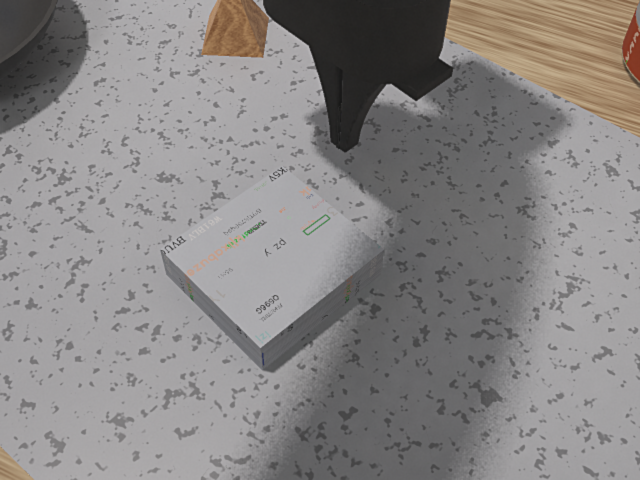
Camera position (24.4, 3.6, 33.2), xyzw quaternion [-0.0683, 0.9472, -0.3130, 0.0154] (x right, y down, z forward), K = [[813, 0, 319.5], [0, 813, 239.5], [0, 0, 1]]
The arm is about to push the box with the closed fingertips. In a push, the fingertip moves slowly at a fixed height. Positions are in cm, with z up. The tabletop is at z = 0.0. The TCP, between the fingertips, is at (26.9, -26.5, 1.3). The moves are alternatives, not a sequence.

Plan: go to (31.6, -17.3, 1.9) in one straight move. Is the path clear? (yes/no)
no

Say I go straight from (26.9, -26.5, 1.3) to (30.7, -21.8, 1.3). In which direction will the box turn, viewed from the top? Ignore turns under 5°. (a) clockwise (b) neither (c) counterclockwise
c

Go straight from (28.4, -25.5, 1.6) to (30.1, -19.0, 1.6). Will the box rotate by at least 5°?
Yes

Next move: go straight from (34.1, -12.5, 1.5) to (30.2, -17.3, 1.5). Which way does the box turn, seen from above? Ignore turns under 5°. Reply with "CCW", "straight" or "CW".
straight

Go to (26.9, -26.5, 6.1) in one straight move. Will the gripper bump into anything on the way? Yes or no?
No

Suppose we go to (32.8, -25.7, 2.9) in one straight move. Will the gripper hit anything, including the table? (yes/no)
no
